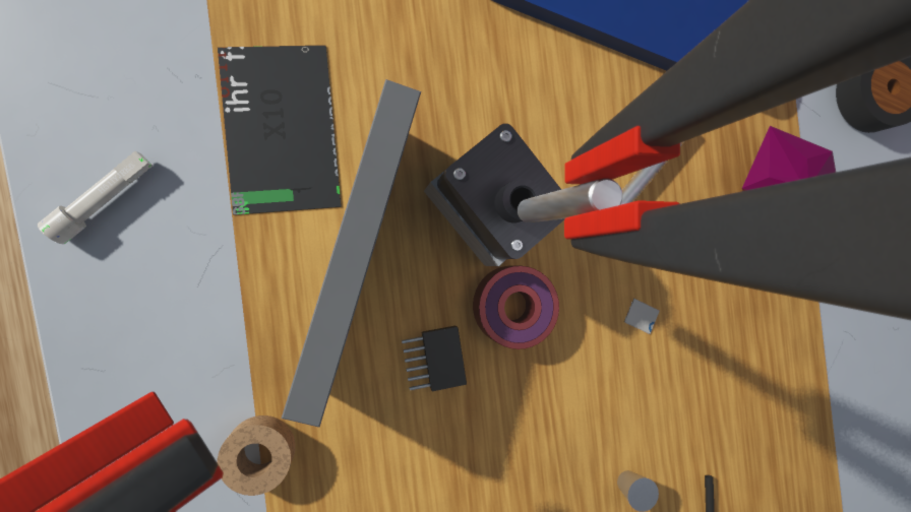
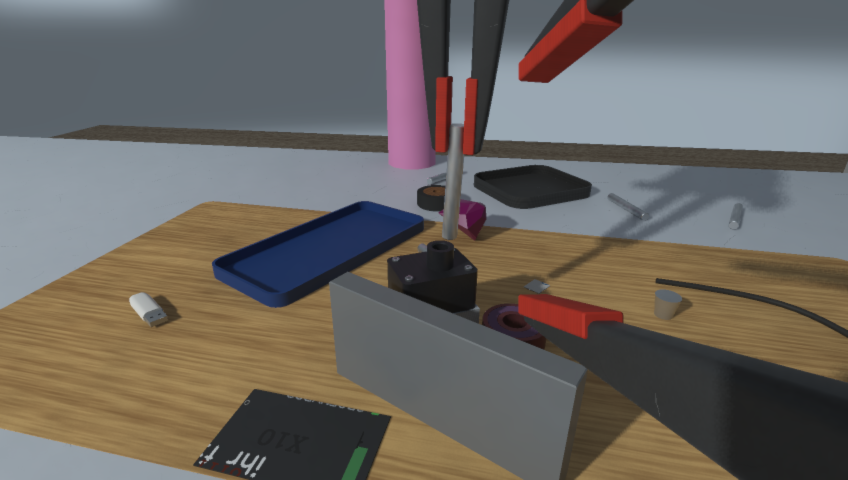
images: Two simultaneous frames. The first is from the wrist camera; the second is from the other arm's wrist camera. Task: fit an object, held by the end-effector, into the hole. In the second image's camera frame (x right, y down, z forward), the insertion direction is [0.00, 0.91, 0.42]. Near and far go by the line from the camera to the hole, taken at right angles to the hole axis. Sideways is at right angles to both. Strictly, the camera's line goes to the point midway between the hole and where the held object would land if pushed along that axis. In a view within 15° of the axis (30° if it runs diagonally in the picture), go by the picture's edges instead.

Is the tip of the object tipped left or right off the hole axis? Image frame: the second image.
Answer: left
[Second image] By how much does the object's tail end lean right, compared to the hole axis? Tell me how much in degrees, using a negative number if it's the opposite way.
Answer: 2
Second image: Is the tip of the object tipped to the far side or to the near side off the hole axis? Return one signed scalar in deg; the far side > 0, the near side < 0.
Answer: 2
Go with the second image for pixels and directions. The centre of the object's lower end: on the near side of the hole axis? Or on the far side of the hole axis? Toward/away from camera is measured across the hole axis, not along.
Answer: near side
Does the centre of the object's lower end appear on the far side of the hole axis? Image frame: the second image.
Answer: no
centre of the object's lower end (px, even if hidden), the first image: (528, 210)
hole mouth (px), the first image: (523, 199)
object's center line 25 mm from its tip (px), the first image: (549, 206)
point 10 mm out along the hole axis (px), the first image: (530, 196)
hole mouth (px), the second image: (440, 246)
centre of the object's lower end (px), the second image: (449, 236)
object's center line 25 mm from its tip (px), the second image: (452, 199)
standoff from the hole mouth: 7 mm
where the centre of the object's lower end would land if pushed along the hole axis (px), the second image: (449, 247)
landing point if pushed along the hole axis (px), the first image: (523, 212)
